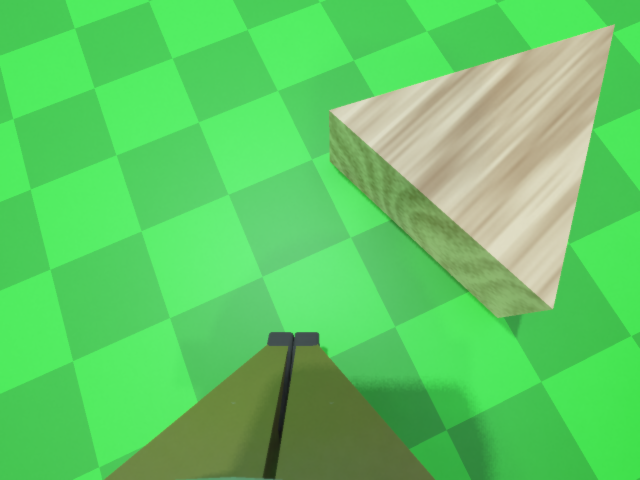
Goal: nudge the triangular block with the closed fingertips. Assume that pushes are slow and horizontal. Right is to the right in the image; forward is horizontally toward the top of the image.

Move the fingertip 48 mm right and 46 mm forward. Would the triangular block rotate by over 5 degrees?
No
